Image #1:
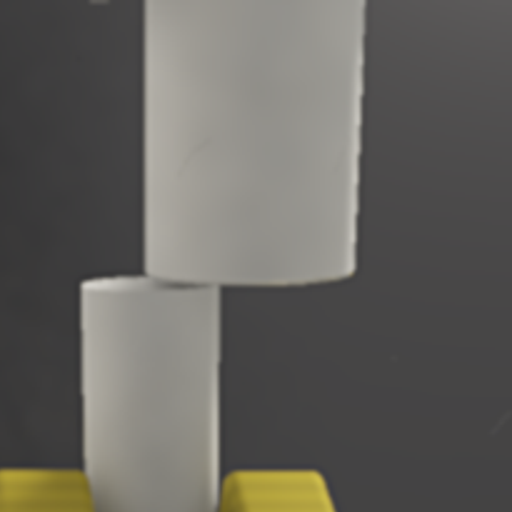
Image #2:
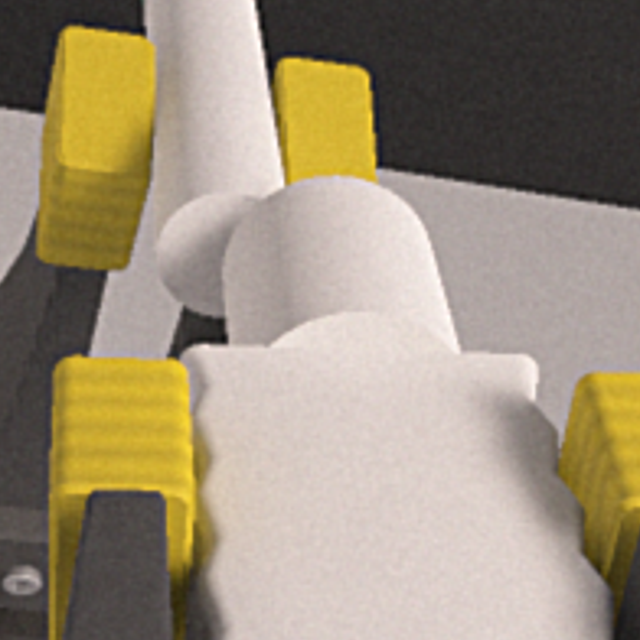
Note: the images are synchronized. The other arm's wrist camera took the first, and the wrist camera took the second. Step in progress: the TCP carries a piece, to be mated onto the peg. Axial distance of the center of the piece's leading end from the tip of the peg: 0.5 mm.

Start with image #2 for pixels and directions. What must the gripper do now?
Shift the piece 9 mm left and 3 mm to the near side. Then push it straight on.
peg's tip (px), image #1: [150, 283]
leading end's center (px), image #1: [248, 274]
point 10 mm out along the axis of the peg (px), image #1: [149, 168]
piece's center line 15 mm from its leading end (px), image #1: [252, 99]
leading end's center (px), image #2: [327, 270]
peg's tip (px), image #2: [225, 255]
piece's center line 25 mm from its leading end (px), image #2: [355, 423]
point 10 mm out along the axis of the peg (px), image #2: [231, 310]
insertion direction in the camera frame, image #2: [-0.04, -0.59, 0.80]
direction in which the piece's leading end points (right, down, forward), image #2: [-0.04, -0.61, 0.79]
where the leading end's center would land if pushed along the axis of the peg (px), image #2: [326, 267]
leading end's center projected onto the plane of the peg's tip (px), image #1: [248, 280]
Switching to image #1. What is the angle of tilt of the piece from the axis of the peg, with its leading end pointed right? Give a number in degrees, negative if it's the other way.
0
